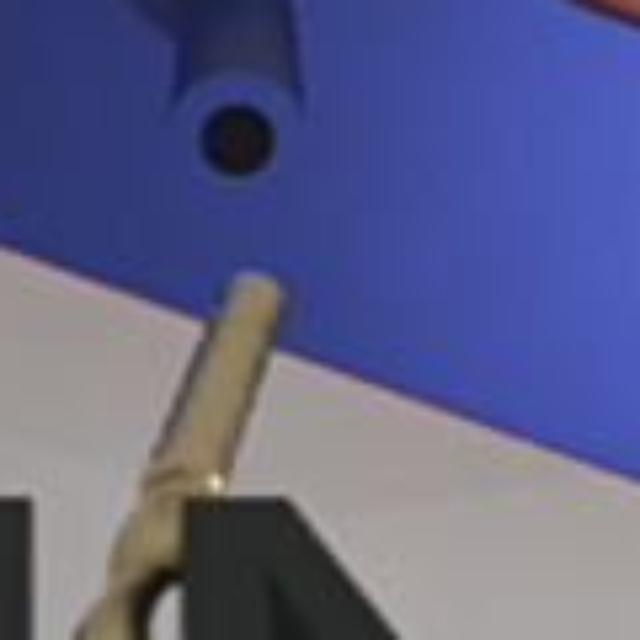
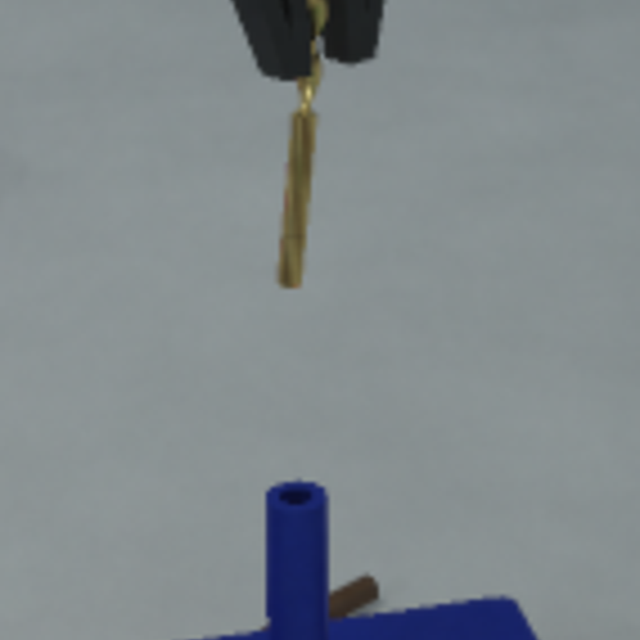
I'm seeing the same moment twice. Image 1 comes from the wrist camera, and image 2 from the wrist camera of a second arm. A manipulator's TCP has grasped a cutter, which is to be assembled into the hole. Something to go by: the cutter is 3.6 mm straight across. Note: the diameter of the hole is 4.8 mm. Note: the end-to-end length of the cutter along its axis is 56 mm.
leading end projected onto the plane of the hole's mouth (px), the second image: (291, 497)
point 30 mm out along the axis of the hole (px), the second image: (294, 306)
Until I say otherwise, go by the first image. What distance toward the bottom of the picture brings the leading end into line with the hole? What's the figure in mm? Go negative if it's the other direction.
-0.1
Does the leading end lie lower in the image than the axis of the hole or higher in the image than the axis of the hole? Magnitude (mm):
lower, 0.1 mm
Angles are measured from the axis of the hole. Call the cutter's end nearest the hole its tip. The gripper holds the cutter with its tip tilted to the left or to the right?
The tip is tilted to the right.
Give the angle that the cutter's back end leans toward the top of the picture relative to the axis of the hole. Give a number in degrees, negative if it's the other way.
-1
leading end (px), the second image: (289, 285)
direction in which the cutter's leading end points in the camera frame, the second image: [-0.11, 0.97, 0.23]
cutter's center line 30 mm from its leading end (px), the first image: (159, 544)
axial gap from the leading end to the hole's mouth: 33.3 mm
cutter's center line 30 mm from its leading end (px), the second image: (308, 77)
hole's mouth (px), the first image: (237, 140)
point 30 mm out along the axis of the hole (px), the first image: (236, 283)
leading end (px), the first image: (252, 303)
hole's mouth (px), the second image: (296, 496)
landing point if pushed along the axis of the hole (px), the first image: (249, 141)
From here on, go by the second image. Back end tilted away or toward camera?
away
